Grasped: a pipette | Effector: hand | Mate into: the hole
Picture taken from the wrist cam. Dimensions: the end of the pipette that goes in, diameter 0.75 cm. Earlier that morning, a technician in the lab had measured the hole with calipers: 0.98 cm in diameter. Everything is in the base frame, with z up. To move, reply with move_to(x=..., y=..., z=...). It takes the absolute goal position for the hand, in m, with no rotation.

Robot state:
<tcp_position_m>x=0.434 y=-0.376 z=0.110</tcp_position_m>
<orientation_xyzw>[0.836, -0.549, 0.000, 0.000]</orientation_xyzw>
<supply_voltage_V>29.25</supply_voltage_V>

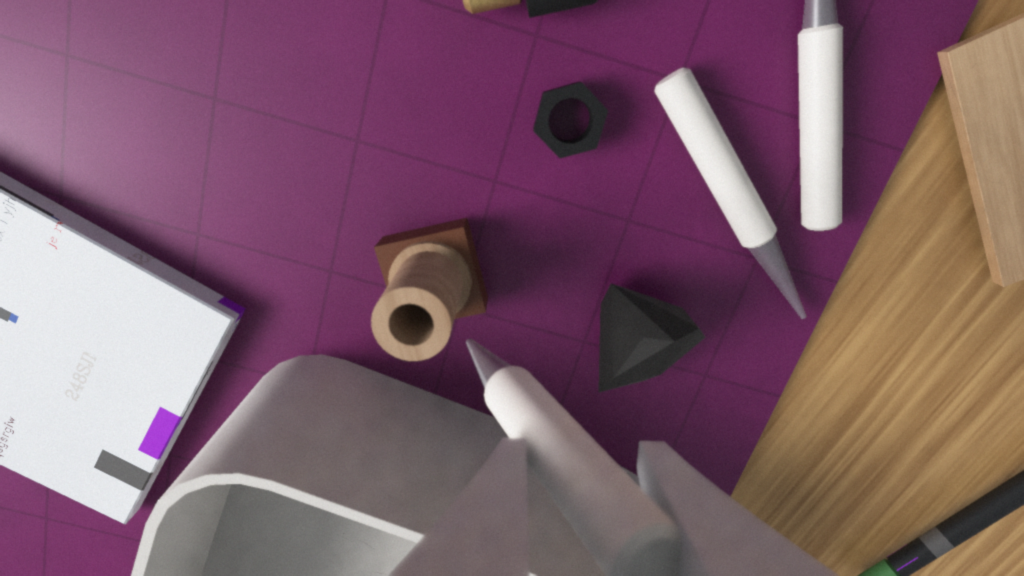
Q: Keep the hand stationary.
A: move_to(x=0.434, y=-0.376, z=0.110)
